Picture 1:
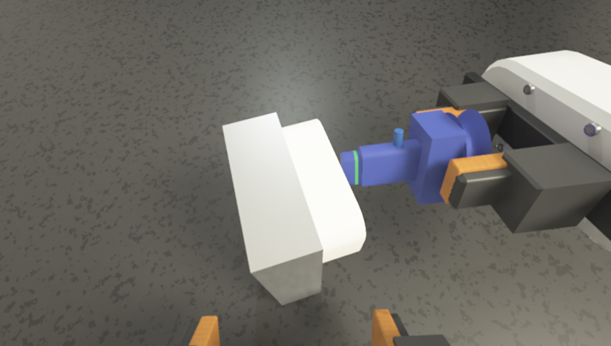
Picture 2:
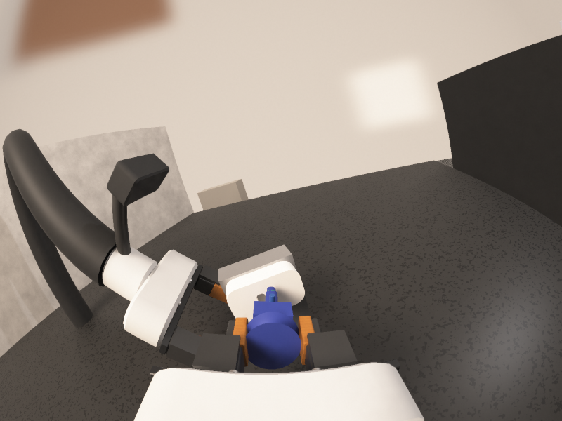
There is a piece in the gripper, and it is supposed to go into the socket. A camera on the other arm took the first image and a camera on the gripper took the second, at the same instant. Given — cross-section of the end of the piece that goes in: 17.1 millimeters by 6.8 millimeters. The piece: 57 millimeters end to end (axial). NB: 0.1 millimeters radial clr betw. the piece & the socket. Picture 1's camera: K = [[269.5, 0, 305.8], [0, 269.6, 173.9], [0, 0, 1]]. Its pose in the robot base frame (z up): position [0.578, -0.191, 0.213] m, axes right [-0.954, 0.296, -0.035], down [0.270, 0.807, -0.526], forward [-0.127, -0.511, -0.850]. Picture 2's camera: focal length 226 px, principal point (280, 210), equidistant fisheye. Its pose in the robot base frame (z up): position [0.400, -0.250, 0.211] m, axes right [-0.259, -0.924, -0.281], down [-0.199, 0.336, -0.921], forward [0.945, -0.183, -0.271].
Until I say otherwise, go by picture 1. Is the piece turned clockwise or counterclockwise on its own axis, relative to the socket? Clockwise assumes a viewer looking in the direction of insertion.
Clockwise
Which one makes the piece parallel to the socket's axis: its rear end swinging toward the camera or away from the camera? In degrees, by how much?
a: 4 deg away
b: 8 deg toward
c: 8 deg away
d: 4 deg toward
c
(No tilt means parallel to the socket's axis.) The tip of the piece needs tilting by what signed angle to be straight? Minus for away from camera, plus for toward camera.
+8°
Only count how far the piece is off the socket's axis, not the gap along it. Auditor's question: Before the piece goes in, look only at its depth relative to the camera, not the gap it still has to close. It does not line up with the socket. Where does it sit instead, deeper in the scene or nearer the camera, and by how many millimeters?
Nearer the camera, 2.3 mm
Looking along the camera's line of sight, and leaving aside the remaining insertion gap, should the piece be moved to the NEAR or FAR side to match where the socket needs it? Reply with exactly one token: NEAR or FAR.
FAR
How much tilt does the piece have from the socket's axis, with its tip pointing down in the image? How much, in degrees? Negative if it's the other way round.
-9
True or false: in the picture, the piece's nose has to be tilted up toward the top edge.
False
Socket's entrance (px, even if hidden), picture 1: (338, 192)
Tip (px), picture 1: (341, 169)
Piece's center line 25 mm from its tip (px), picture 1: (395, 162)
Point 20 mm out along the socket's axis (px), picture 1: (377, 181)
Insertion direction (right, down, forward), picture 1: [-0.95, 0.27, -0.13]
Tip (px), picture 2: (270, 295)
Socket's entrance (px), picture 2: (263, 302)
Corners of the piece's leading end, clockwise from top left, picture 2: (267, 286), (275, 286), (274, 303), (266, 303)
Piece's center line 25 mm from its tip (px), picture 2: (271, 315)
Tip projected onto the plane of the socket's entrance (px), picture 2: (269, 292)
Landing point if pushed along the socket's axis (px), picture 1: (333, 172)
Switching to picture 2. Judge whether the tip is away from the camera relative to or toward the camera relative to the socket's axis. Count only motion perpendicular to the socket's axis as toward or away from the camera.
Toward
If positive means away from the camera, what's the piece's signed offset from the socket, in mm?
-6.8 mm
